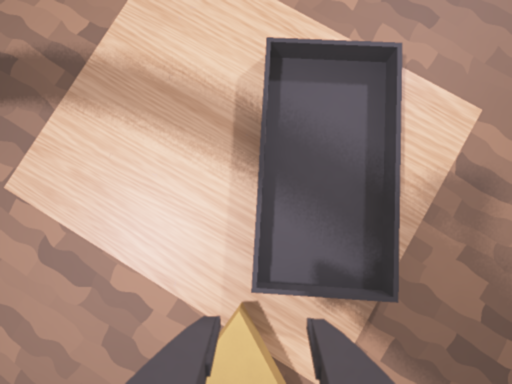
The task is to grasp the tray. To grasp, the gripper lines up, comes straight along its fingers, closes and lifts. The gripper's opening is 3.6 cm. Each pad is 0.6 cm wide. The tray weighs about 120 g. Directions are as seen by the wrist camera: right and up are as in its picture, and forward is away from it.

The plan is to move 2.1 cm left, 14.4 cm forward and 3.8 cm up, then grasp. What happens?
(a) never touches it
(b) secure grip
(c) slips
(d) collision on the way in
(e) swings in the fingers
d

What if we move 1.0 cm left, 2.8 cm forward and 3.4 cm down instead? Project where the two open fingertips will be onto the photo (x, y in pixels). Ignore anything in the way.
[208, 365] and [278, 367]

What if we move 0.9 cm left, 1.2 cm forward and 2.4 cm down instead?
[204, 361] and [282, 363]

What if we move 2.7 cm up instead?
[220, 257] and [306, 259]

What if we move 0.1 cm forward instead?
[221, 320] and [305, 322]

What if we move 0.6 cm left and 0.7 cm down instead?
[207, 336] and [292, 338]

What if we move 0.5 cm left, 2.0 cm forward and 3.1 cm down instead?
[215, 368] and [290, 370]

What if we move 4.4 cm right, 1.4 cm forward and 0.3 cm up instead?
[317, 303] and [395, 305]
